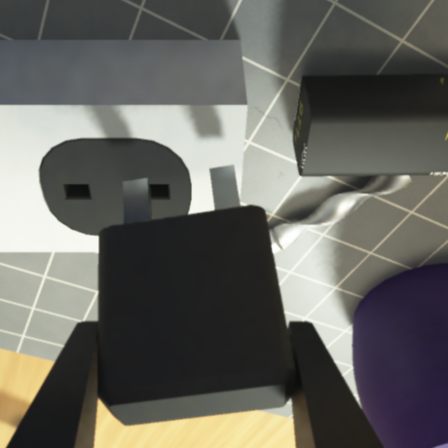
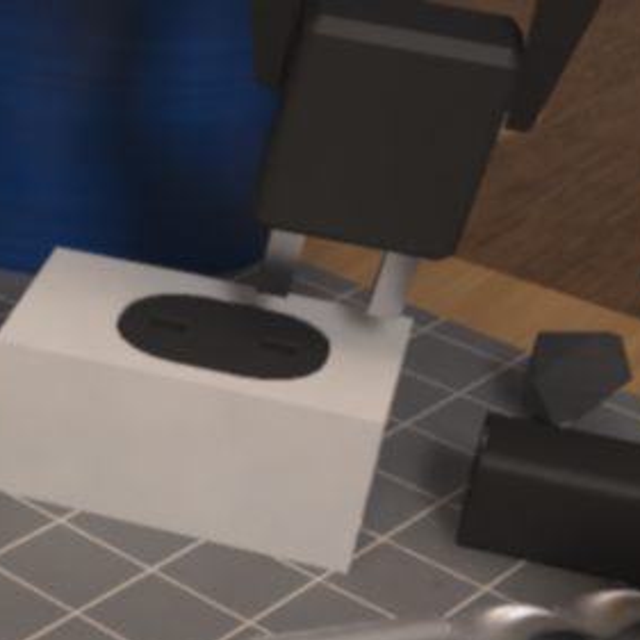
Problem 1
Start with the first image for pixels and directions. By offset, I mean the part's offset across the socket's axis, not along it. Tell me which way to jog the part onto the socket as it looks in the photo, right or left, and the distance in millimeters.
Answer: Left, 16 millimeters
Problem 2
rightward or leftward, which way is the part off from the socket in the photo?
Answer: rightward
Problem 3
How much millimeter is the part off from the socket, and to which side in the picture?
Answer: 16 mm to the right
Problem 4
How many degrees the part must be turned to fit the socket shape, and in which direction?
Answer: 8° clockwise
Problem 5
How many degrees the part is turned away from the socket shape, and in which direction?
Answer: 8° counterclockwise
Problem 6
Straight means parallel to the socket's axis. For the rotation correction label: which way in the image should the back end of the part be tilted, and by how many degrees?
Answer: Left, 6°
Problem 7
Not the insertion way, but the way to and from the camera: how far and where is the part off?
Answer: 12 mm too close to the camera
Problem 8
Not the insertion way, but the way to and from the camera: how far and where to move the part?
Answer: 12 mm farther from the camera
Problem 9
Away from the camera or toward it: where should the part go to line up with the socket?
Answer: Away from it
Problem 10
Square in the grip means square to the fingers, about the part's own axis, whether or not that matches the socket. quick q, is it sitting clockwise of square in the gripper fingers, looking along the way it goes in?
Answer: no
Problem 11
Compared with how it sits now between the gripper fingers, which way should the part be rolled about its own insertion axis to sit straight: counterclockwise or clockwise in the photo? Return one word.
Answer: clockwise
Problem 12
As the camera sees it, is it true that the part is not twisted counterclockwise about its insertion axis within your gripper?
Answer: No
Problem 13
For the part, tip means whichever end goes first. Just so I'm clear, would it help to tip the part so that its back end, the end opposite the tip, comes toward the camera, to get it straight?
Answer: Yes
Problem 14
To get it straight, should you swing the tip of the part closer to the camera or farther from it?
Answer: farther
